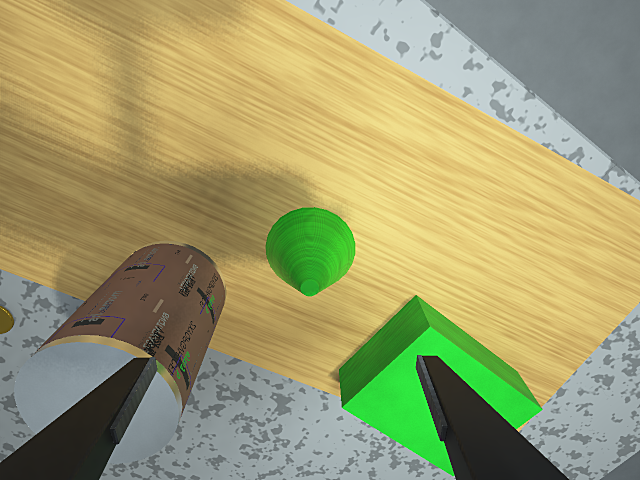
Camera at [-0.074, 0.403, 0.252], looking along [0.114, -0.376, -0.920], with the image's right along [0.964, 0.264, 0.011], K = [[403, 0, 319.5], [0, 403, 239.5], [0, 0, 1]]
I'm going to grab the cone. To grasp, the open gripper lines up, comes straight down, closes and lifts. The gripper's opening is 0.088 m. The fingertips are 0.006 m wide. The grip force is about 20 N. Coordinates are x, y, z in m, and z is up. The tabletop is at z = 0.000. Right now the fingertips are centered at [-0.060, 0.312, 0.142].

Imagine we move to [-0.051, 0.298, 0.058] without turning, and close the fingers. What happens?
The fingers miss it, and close on air.

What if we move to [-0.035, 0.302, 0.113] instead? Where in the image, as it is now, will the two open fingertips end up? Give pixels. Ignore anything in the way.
[238, 347] and [446, 345]
